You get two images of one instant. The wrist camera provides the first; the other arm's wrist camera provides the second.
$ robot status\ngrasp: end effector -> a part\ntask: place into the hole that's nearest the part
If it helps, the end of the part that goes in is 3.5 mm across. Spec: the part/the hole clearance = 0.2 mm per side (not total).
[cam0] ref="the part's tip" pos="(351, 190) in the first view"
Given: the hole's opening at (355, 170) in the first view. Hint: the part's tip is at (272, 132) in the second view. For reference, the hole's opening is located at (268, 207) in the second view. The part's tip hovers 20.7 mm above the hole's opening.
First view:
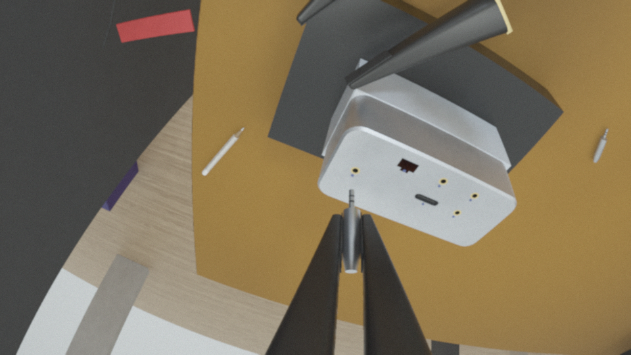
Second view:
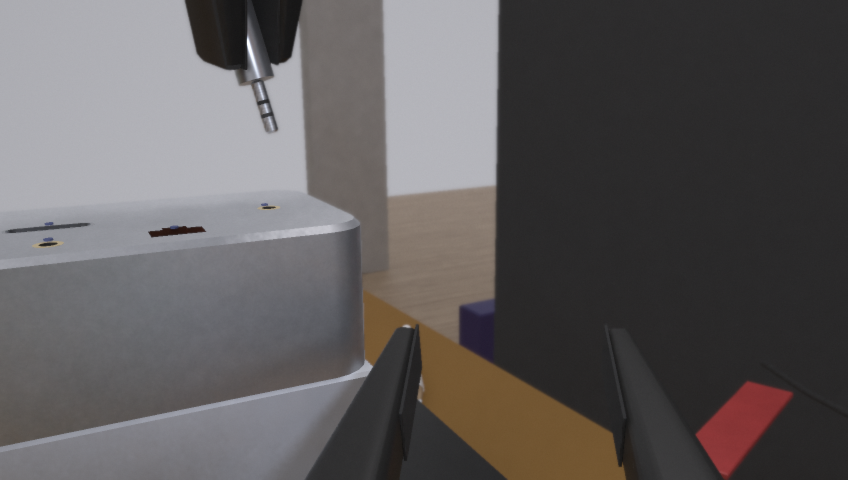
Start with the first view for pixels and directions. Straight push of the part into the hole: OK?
Not yet. Swing the part's back end 7.6° left and 13.6° closer to the camera, pivoting on its tip. Move the part 0.5 mm right and 3.3 mm farther from the camera. Then push it straight in.
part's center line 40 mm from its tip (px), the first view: (351, 255)
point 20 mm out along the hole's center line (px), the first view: (352, 193)
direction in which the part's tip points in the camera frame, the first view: [0.06, -0.84, 0.53]
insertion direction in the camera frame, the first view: [0.19, -0.68, 0.70]
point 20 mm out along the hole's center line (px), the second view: (264, 135)
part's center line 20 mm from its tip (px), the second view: (249, 58)
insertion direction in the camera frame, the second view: [0.01, 0.97, 0.23]
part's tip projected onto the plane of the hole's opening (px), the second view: (277, 209)
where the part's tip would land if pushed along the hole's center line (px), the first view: (355, 166)
